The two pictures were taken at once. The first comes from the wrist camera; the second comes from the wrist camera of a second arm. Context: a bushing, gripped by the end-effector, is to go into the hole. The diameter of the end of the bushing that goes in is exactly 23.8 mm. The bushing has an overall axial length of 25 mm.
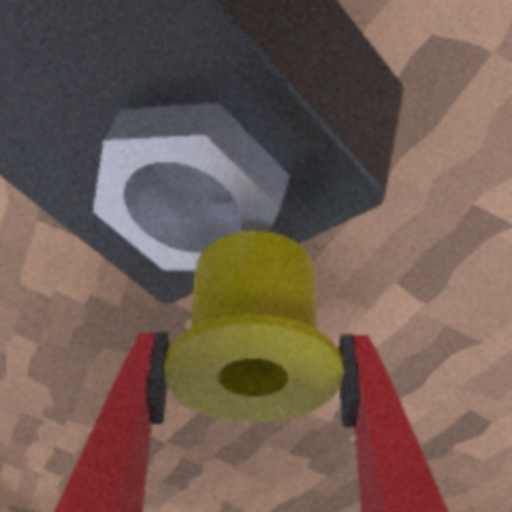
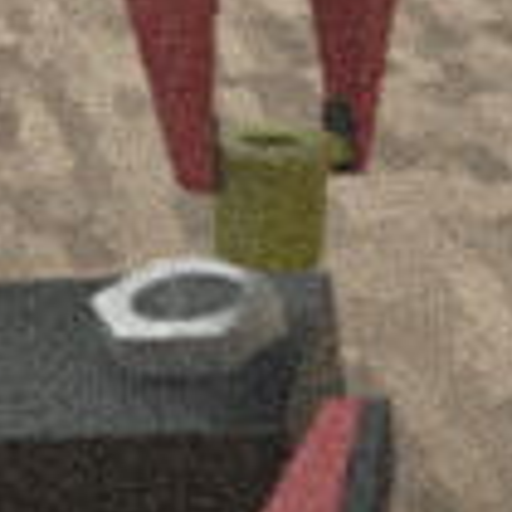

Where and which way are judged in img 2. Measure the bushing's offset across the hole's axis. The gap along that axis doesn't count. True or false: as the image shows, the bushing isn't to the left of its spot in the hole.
True

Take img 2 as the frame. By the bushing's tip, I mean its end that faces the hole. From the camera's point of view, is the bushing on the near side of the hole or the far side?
The far side.

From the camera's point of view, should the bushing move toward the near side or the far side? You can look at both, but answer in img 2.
Toward the near side.

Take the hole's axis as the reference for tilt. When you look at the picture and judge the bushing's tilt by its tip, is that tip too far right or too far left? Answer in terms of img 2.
The tip is too far left.

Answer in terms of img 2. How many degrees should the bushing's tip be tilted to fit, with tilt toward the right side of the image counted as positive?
10°

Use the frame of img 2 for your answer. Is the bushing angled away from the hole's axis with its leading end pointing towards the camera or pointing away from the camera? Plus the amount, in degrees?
towards, 7°

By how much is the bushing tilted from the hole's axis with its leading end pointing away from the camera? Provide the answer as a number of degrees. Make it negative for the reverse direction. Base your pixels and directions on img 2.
-7
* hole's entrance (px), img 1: [182, 210]
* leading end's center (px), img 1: [254, 273]
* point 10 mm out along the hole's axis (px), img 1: [167, 246]
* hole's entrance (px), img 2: [186, 296]
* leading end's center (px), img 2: [268, 256]
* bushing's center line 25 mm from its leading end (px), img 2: [271, 140]
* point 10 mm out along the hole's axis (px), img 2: [178, 253]
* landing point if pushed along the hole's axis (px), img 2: [271, 280]
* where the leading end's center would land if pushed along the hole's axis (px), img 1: [260, 252]

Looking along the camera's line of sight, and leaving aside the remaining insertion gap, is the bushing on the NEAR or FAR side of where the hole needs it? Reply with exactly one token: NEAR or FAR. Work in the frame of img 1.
FAR

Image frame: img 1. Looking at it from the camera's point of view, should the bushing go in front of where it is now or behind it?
front
